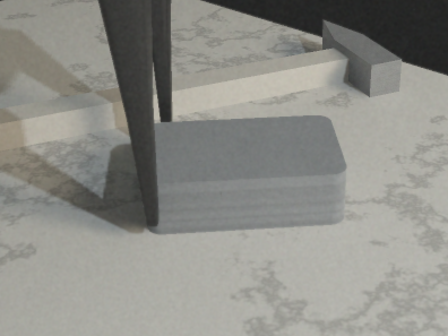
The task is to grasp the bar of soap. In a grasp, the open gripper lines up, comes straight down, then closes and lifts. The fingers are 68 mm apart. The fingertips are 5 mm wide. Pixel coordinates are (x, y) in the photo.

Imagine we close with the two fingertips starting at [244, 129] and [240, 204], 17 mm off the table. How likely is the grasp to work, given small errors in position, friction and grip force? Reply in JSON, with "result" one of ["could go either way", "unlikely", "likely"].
{"result": "likely"}
